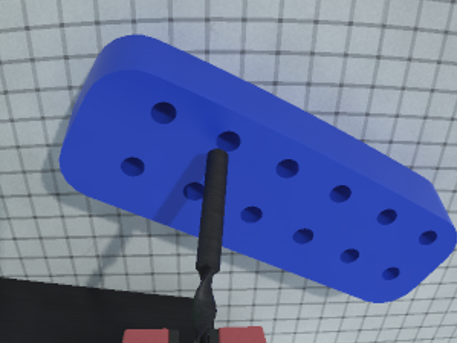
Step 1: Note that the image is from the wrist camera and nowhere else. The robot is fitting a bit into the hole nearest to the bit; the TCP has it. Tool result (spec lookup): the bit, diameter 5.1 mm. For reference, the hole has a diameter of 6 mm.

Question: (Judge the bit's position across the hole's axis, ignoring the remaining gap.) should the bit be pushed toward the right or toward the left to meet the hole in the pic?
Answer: toward the right
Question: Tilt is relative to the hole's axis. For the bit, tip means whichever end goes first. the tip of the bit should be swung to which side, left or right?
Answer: left
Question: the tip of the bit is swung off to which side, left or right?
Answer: right
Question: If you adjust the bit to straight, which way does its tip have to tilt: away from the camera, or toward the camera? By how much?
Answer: Away from the camera, 14 degrees
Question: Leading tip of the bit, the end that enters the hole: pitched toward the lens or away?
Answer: Toward the lens
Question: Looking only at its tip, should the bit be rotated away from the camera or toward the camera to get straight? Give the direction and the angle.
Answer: Away from the camera, 14°
